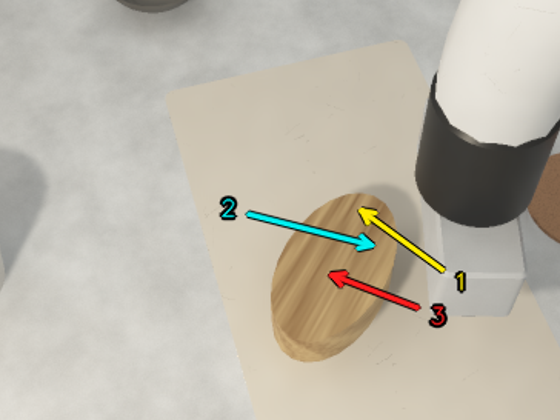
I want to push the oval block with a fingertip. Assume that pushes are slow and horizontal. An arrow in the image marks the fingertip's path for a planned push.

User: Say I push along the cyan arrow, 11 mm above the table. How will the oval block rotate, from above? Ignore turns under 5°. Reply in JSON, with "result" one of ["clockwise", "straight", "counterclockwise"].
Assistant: {"result": "clockwise"}
